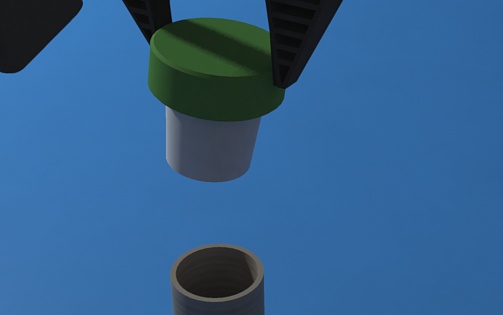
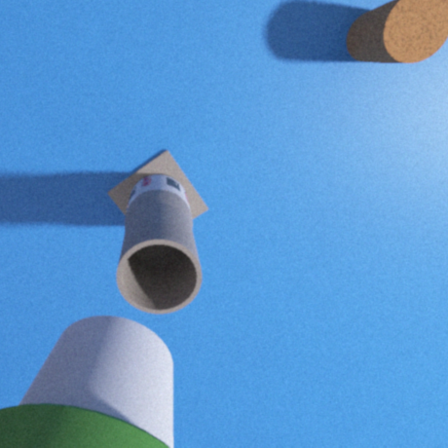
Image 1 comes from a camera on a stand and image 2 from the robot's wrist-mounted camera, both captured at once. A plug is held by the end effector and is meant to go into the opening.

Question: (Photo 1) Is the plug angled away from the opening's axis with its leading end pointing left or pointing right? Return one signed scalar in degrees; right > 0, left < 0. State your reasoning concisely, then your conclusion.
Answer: Leading end at x=208, y=158
30 mm back along its center line: x=217, y=81
If it were straight, that would be at x=204, y=80
The difference has a component of 12.7 px right
At about 3.06 px/mm, that's 12.7 / 3.06 = 4.2 mm
Its tail end leans asin(4.2 / 30) = 8° that way, so its leading end points left
Final answer: -8
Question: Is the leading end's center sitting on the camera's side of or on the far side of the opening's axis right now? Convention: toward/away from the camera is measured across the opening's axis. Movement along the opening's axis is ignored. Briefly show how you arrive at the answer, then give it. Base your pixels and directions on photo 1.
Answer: Photo 1: leading end at x=208, y=158, opening at x=217, y=271
Photo 2: leading end at x=113, y=361, opening at x=159, y=278
Let g be the gap along the axis, d the offset away from photo 1's camera, and s the offset to the right in photo 1
s ≈ -1.1 mm
In photo 1 it looks 38.4 mm out along the axis: 0.79 g + 0.61 d = 38.4
In photo 2 it looks -11.3 mm across the axis (right is positive): 0.64 d - 0.77 s = -11.3
Solving: g = 63.3 mm, d = -19.0 mm
Final answer: Camera's side
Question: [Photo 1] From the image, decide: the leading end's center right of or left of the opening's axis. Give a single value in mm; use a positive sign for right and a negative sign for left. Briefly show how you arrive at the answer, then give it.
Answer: Leading end at x=208, y=158, opening at x=217, y=271
Gap along the axis ≈ 63.6 mm
Pushed straight in, it lands at x=215, y=303
Its miss has a component of 2.8 px left
Scale that way ≈ 2.59 px/mm
Offset = 2.8 / 2.59 = 1.1 mm
Final answer: -1.1
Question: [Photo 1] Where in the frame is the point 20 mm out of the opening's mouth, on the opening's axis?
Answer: x=214, y=230
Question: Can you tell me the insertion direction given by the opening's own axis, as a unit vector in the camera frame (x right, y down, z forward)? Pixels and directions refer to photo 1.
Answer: [0.02, 0.86, 0.52]
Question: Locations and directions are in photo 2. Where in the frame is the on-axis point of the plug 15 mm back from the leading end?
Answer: x=97, y=419
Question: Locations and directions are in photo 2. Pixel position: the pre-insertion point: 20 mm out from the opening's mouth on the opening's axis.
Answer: x=159, y=306
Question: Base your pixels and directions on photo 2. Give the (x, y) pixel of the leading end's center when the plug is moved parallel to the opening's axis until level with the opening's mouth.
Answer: x=131, y=246
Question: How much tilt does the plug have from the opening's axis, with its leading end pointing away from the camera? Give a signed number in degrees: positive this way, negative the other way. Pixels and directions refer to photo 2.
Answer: -5
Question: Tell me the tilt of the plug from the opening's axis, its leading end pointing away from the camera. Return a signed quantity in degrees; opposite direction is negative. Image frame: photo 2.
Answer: -5
